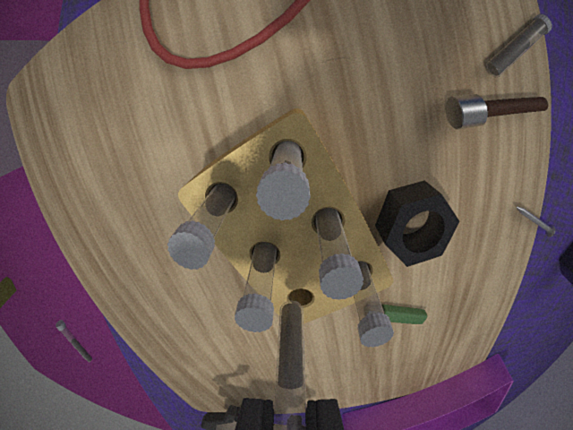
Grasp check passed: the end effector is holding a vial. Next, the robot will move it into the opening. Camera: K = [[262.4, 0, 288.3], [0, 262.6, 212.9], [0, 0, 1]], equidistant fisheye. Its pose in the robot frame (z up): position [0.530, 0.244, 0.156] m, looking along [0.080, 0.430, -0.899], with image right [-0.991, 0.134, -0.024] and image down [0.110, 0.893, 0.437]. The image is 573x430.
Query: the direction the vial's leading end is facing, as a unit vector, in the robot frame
[0.01, 0.02, -1.00]
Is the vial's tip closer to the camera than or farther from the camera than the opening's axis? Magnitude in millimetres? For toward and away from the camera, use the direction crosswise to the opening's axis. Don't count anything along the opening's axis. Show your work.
Leading end at (291,308), opening at (300,298)
Gap along the axis ≈ 13.8 mm
Pushed straight in, it lands at (292,287)
Its miss has a component of 11.5 px closer to the camera
Scale that way ≈ 1.47 px/mm
Offset = 11.5 / 1.47 = 7.8 mm
So: Closer, 7.8 mm
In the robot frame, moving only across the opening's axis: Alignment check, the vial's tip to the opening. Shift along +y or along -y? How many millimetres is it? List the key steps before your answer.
Move right ≈ 4.3 mm, along [-0.99, 0.12, 0.00]
Move farther from the camera ≈ 7.8 mm, along [0.12, 0.99, 0.00]
y: 4.3 × 0.12 + 7.8 × 0.99 = 8.2 mm
So: +y, 8.2 mm
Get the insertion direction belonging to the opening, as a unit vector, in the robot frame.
[0.00, 0.00, -1.00]
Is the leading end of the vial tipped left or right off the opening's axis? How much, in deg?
0°
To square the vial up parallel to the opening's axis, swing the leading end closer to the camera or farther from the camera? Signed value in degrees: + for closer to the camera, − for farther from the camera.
1
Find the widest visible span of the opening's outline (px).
24 px
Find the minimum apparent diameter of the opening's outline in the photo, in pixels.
17 px
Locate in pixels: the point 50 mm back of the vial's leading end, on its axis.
(289,414)
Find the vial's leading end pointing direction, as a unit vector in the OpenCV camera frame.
[0.02, -0.41, 0.91]
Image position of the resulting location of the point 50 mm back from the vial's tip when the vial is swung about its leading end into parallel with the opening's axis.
(288,416)
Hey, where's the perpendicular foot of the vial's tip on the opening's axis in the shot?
(301,319)
